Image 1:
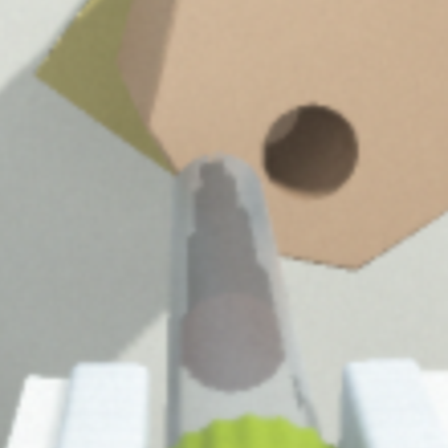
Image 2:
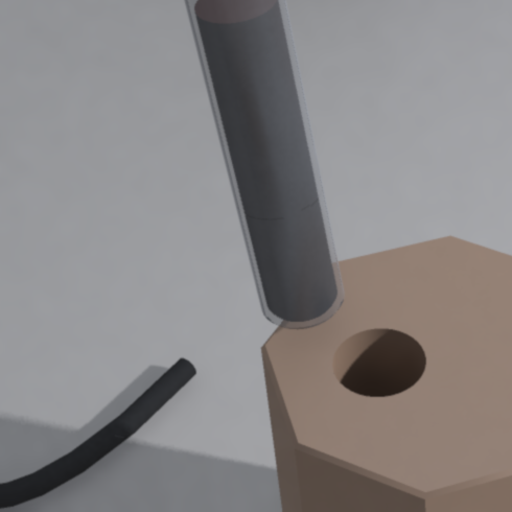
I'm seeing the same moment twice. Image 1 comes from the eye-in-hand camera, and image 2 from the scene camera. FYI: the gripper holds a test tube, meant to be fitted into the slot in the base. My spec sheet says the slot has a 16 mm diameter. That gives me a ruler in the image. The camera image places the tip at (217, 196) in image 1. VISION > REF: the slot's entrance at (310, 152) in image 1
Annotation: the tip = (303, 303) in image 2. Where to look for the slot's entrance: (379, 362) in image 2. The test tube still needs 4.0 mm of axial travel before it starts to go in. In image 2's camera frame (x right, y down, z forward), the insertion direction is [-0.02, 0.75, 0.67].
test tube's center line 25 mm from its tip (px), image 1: (222, 246)
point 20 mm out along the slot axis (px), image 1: (339, 179)
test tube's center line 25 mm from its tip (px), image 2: (277, 189)
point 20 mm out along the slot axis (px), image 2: (375, 277)
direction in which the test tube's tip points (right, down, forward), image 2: [0.08, 0.78, 0.62]
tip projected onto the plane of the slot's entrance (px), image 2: (305, 320)
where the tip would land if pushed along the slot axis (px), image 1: (213, 190)
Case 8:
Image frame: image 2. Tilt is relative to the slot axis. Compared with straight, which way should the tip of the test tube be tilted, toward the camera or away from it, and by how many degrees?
Away from the camera, 4°
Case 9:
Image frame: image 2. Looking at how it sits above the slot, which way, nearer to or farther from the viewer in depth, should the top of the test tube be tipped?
Toward the viewer
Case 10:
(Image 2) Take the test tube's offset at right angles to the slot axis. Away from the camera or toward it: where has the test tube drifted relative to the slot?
Away from it
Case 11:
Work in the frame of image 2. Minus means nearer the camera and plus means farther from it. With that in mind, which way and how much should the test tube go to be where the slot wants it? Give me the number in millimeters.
-11.5 mm
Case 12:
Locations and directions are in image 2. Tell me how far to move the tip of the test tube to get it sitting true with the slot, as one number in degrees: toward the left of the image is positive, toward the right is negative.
5°
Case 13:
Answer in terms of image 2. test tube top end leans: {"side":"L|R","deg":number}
{"side":"L","deg":5}
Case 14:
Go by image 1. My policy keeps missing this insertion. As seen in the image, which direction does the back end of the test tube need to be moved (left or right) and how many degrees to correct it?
Right, 6 degrees
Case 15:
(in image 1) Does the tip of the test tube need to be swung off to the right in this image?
No.
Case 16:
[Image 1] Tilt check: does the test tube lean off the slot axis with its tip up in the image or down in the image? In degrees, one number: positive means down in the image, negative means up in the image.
-3
